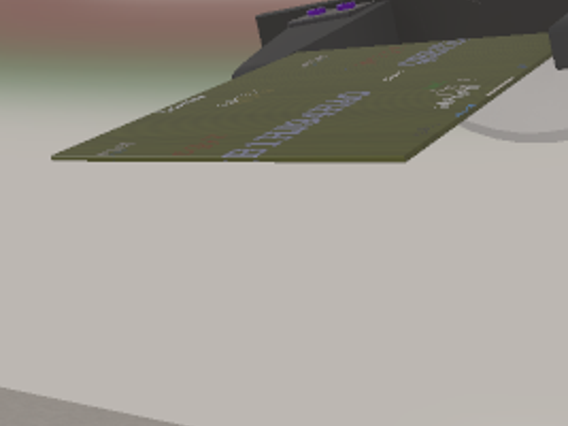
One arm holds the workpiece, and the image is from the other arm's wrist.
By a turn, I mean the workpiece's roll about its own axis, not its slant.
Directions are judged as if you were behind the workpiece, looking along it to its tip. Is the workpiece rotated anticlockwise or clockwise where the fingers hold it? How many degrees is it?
Anticlockwise, 4°
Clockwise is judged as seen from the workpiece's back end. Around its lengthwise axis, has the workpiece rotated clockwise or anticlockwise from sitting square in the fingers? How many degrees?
Anticlockwise, 4°
